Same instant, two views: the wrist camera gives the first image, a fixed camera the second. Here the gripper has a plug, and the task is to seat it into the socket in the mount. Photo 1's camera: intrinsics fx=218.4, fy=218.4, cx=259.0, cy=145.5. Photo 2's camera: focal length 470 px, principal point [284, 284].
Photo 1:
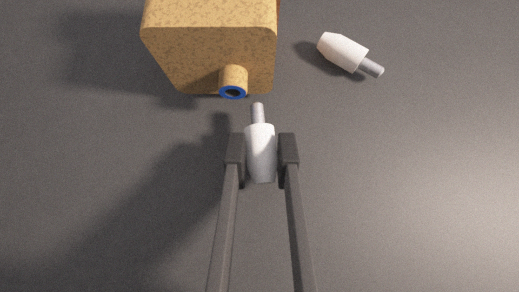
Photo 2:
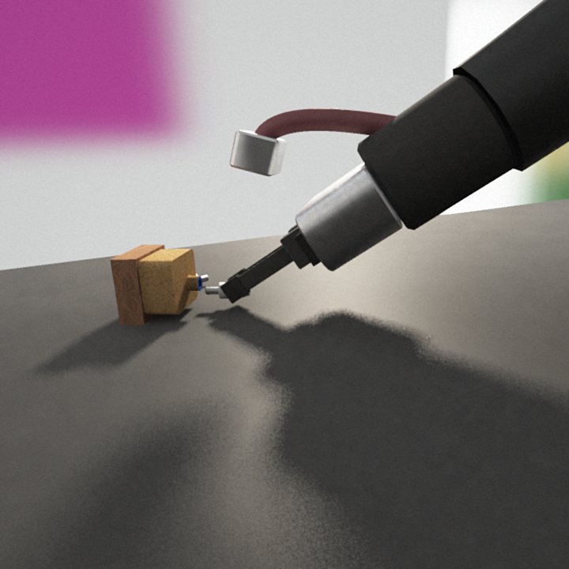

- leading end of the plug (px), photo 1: [256, 104]
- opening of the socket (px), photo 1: [232, 92]
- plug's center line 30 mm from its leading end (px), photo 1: [263, 176]
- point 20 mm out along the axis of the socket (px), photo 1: [230, 143]
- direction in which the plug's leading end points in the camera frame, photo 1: [-0.10, -0.96, 0.28]
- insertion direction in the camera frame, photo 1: [0.00, -0.96, 0.28]
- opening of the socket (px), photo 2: [199, 283]
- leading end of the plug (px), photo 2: [205, 290]
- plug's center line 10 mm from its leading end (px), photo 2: [218, 290]
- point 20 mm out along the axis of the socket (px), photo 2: [227, 283]
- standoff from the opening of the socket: 0.3 mm
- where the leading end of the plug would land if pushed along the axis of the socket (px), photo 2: [205, 290]
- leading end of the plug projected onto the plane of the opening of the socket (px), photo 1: [256, 103]
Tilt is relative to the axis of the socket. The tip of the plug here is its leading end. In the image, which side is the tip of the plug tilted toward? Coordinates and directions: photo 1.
Left
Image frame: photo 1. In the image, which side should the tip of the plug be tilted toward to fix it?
Right
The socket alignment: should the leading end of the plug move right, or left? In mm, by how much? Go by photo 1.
left, 9.4 mm
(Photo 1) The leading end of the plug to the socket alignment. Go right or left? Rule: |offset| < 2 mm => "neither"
left
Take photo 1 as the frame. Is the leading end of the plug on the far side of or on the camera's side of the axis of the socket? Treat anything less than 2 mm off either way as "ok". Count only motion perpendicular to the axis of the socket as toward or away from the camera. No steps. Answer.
far side
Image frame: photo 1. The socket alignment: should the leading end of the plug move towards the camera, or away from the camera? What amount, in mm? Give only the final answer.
towards, 7.7 mm
